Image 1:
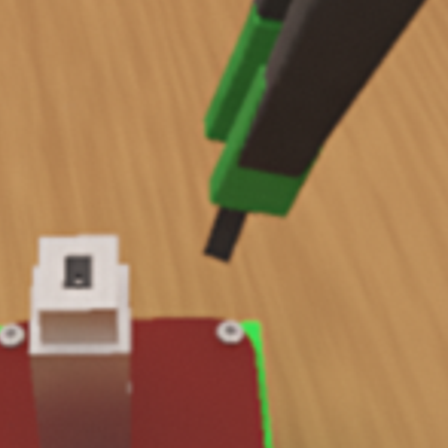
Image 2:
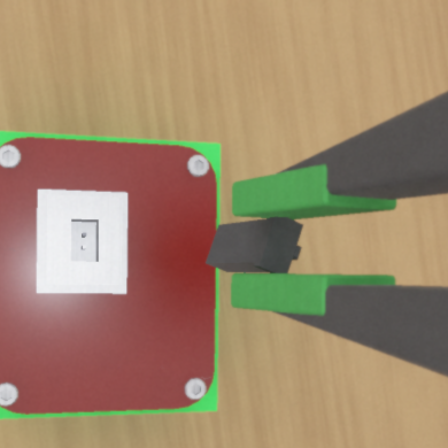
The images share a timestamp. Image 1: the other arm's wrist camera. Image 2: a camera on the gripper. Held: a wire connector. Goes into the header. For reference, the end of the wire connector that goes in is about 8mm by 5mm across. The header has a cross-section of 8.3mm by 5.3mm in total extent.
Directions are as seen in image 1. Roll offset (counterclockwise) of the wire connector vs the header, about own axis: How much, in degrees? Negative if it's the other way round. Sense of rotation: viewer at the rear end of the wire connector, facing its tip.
-19.7
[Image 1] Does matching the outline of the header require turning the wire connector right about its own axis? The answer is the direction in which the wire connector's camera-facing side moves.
Yes
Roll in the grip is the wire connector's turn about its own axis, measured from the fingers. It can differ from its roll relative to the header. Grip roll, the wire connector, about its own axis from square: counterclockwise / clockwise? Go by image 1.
Clockwise
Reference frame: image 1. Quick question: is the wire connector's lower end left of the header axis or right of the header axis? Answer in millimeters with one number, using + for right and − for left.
25.9
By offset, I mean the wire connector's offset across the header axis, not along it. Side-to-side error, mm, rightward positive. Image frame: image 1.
25.9 mm
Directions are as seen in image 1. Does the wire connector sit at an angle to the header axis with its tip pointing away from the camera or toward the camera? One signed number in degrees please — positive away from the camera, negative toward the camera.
-0.6
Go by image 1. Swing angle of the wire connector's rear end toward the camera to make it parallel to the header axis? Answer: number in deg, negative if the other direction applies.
0.6
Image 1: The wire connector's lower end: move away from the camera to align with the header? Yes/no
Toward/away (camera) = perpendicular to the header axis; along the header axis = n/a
Yes
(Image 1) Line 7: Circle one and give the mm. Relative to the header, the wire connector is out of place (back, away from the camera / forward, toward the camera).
Forward, toward the camera, 0.7 mm
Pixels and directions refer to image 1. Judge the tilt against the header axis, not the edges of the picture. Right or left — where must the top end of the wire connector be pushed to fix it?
It must be pushed to the left.
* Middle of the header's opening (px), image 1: (77, 271)
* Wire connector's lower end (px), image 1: (221, 245)
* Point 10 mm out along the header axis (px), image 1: (75, 235)
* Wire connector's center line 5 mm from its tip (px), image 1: (228, 226)
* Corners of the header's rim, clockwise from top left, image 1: (63, 255), (92, 254), (92, 289), (62, 289)
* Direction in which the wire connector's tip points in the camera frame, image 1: [-0.16, 0.66, 0.74]
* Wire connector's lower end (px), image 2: (222, 248)
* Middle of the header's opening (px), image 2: (84, 240)
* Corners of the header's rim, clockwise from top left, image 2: (71, 218), (99, 219), (98, 261), (70, 261)
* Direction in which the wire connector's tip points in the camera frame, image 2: [-0.44, -0.01, 0.90]
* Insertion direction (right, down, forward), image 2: [-0.25, -0.01, 0.97]
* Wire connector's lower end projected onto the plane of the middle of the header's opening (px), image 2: (213, 249)
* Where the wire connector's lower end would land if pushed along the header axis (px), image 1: (219, 274)
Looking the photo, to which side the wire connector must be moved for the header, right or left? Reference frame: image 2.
Left
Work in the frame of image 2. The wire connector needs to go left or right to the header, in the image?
Left
